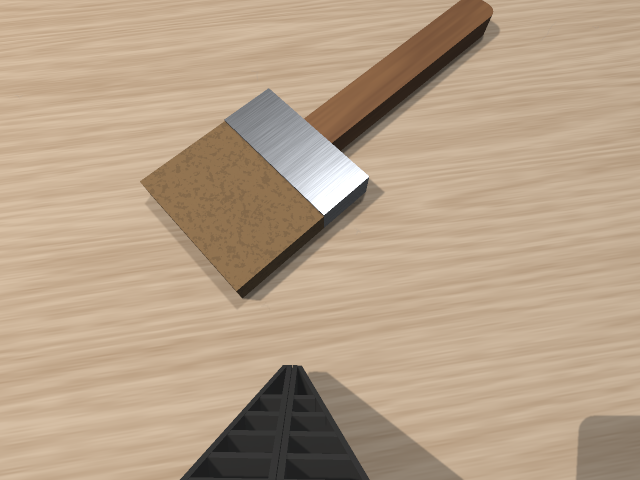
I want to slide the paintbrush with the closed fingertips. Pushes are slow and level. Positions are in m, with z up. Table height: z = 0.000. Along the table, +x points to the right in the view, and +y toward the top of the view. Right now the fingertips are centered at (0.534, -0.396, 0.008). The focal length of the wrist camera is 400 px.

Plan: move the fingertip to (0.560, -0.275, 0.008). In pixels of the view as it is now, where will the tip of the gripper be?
(354, 109)

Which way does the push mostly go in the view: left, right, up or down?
up

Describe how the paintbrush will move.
It slides, and turns counterclockwise by about 25° (seen from above).

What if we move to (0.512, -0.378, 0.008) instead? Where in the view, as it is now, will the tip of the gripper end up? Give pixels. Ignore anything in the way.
(232, 334)
